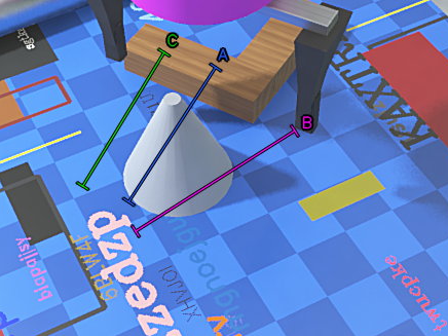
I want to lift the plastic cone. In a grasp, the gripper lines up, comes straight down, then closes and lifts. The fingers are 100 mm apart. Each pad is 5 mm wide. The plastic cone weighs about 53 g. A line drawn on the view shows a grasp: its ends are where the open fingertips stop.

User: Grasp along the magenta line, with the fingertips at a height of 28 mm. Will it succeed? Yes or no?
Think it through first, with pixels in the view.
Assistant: Open fingertips: [135, 231] and [294, 130]
Way in: clear.
Between the pads: nothing. They close 16 mm to the side of it.
Answer: No
